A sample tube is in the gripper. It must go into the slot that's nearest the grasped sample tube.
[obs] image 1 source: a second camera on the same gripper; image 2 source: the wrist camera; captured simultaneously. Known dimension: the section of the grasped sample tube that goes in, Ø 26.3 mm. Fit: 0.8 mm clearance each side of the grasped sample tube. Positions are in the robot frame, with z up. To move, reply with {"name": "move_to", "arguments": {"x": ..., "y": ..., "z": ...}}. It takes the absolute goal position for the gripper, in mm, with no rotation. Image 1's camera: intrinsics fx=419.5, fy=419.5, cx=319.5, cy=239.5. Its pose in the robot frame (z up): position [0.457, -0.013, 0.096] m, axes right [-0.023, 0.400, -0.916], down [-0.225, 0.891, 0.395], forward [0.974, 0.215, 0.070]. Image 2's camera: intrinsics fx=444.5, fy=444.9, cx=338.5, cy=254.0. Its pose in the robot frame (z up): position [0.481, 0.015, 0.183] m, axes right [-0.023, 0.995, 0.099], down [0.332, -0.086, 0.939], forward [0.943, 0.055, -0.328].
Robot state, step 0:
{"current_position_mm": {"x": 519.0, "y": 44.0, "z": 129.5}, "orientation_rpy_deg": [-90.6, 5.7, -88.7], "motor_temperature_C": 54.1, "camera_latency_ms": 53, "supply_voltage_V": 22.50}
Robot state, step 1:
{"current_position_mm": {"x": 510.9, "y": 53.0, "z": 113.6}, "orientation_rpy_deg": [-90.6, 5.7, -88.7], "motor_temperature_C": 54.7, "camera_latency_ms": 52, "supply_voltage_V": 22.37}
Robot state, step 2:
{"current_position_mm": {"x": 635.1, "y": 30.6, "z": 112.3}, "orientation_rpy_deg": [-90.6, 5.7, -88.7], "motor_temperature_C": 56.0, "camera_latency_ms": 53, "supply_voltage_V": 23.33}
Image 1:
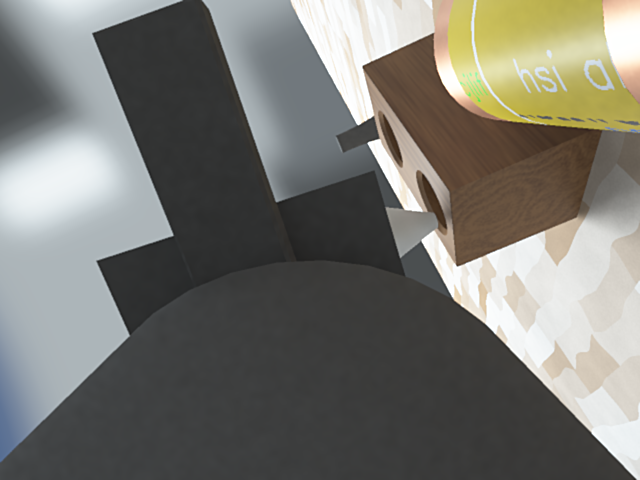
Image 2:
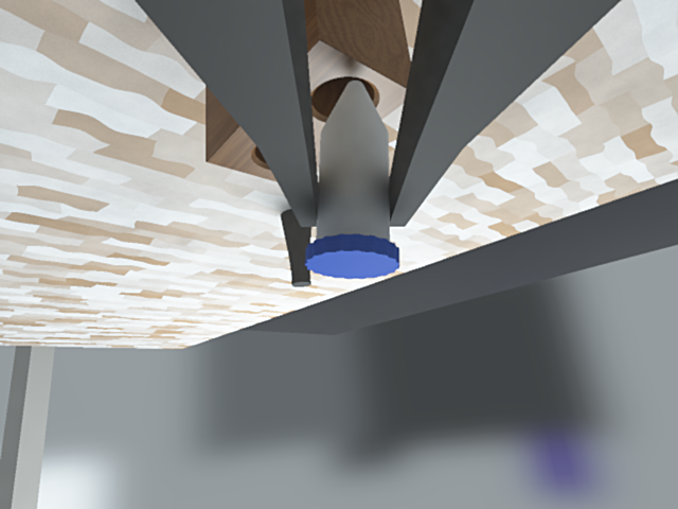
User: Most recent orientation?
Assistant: [-90.6, 5.7, -88.7]
